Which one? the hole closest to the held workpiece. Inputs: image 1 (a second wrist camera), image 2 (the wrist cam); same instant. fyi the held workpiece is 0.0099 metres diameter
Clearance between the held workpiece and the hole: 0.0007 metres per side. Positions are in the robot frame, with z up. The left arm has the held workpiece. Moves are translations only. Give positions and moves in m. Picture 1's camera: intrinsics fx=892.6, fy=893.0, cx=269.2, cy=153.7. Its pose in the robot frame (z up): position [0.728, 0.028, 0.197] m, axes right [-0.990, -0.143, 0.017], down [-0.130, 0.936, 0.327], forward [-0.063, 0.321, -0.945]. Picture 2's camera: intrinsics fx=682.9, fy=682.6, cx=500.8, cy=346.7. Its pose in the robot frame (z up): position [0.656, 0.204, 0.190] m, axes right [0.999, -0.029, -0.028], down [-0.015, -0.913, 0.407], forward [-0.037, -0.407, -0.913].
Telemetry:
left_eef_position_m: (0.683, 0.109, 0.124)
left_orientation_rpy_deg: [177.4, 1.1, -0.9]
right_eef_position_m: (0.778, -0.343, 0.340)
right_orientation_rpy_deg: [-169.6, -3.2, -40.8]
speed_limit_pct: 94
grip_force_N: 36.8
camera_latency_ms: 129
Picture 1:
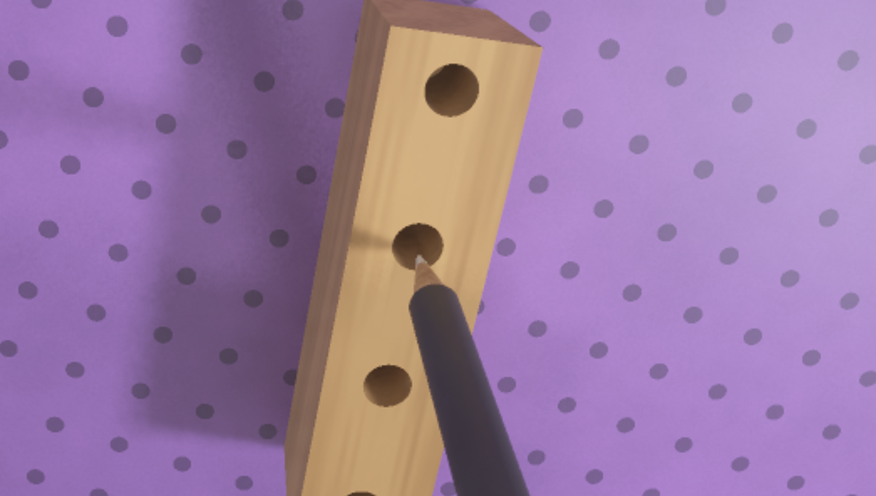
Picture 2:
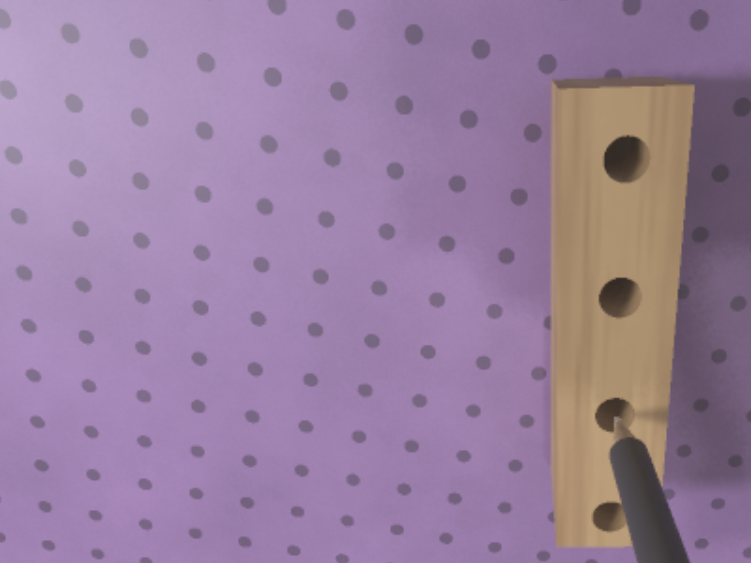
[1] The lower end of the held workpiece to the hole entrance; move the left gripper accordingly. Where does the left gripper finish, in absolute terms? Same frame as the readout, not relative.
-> (0.683, 0.108, 0.121)
